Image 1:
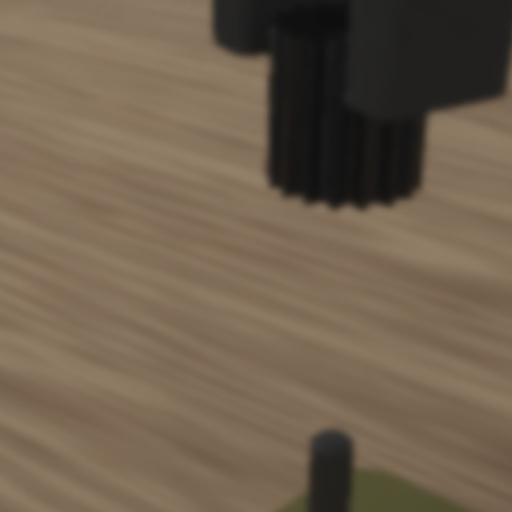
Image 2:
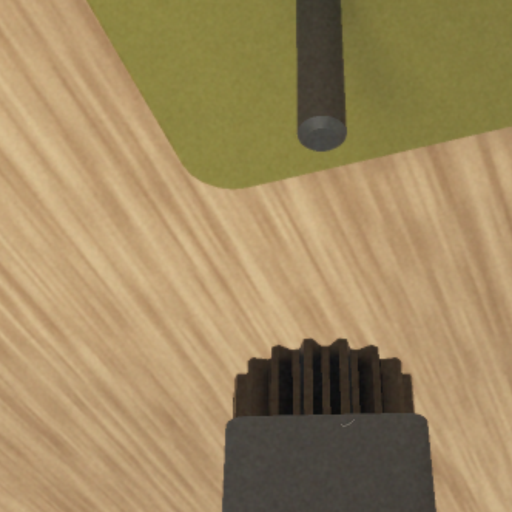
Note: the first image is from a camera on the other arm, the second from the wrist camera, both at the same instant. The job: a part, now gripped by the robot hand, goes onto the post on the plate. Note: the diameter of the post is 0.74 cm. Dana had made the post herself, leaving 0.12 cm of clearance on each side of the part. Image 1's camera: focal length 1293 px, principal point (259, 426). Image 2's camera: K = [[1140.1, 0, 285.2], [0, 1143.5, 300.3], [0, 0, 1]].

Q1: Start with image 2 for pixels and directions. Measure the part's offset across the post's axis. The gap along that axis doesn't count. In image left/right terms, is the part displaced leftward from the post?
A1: Yes

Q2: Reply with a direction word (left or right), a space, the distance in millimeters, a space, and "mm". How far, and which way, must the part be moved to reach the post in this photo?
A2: right 1 mm

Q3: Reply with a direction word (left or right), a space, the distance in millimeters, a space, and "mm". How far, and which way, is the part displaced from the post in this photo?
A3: left 1 mm
